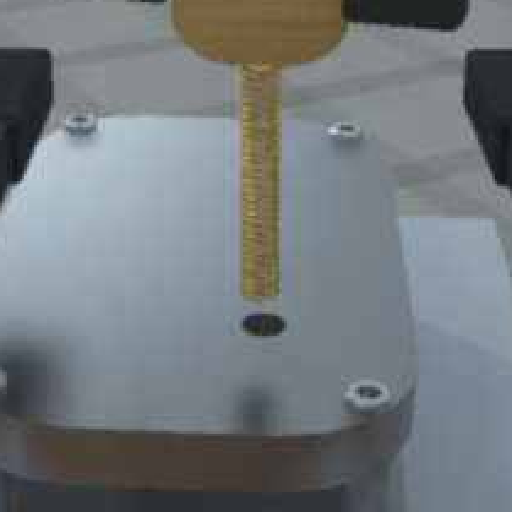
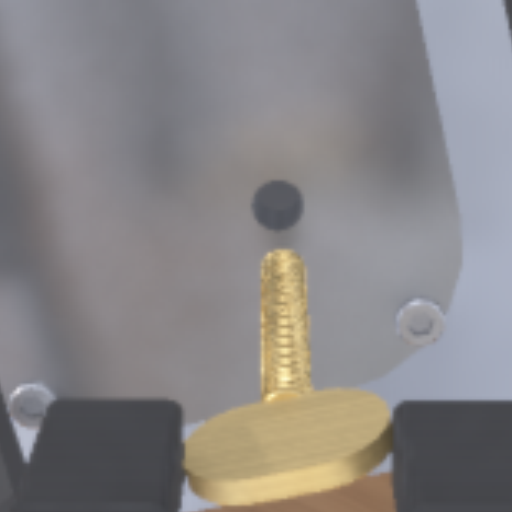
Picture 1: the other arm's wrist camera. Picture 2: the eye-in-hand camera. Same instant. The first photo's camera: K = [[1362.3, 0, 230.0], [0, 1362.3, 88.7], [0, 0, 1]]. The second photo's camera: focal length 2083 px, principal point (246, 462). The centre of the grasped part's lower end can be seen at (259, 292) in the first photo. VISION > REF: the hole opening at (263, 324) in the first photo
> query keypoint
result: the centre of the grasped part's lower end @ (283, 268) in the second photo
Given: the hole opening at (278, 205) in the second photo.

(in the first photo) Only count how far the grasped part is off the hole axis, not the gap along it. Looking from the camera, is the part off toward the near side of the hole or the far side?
Near side
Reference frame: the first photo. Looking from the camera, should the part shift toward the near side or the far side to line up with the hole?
Far side
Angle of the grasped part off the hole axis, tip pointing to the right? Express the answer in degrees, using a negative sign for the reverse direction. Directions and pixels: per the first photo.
1
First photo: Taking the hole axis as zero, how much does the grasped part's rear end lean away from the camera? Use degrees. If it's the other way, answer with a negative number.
-6
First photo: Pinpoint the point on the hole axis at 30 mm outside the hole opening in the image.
(271, 53)
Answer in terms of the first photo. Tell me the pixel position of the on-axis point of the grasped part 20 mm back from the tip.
(260, 116)
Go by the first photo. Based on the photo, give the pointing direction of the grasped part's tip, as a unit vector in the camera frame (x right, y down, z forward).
[0.01, 0.88, 0.47]
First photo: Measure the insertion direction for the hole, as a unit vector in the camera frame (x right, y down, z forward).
[-0.02, 0.93, 0.37]
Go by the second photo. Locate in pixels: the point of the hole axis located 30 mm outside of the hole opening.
(278, 321)
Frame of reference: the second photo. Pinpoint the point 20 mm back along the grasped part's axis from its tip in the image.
(285, 375)
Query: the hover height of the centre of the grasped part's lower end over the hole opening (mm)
6.0
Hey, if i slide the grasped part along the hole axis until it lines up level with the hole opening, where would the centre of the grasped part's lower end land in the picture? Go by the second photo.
(282, 246)
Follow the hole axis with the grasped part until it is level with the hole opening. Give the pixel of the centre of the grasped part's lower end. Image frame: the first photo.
(258, 344)
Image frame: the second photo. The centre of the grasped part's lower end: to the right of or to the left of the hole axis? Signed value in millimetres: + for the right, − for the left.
0.4
